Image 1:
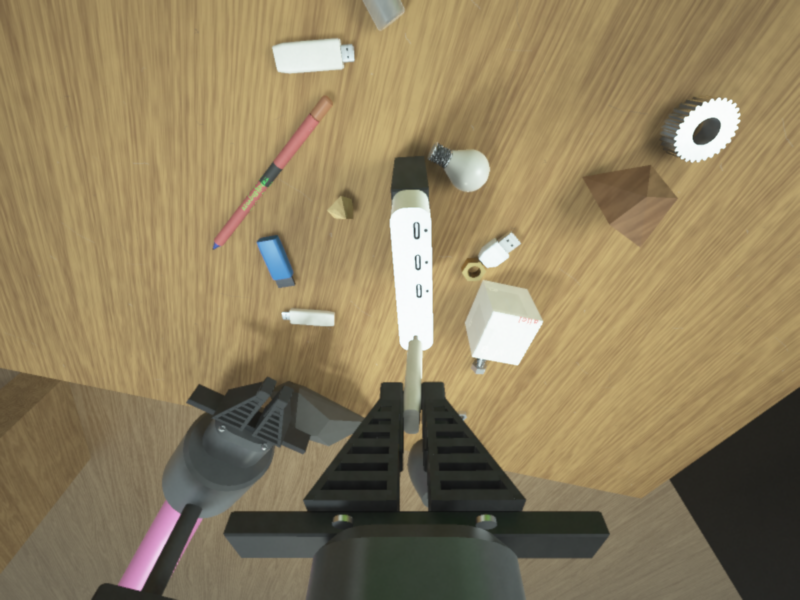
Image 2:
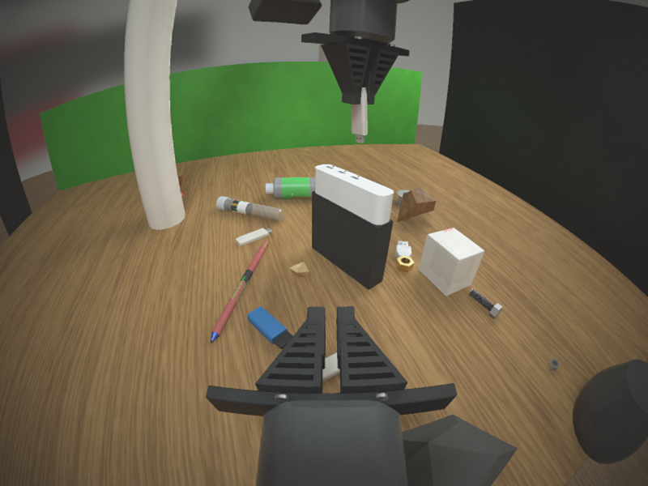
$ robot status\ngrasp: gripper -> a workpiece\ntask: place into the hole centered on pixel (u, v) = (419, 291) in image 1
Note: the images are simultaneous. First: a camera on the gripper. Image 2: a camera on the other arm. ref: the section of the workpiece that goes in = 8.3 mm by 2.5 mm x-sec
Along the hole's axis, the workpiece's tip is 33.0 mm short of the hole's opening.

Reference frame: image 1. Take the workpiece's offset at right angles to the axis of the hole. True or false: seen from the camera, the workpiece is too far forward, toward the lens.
False
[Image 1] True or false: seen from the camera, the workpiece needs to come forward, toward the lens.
True
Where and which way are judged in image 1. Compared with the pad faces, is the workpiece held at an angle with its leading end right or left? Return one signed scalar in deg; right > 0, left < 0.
+3
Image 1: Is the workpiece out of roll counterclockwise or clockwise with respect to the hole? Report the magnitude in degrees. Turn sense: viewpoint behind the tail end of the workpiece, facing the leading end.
2 deg clockwise
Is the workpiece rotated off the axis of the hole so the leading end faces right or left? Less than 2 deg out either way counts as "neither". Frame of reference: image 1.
right
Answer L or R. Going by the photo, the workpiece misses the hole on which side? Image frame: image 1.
L
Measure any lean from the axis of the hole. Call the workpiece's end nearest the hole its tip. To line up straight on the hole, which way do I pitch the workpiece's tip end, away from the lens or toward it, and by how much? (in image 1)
Toward the lens, 4°
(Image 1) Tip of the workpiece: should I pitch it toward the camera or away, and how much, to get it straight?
Toward, 4°
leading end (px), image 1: (415, 341)
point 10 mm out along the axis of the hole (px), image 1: (419, 302)
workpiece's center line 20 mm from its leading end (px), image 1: (414, 372)
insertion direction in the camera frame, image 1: [0.01, -0.57, 0.82]
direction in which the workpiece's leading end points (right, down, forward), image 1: [0.06, -0.52, 0.85]
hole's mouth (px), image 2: (354, 177)
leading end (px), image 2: (359, 142)
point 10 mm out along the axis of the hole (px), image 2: (355, 166)
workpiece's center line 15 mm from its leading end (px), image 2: (359, 124)
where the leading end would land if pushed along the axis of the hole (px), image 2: (357, 180)
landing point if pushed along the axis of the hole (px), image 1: (414, 300)
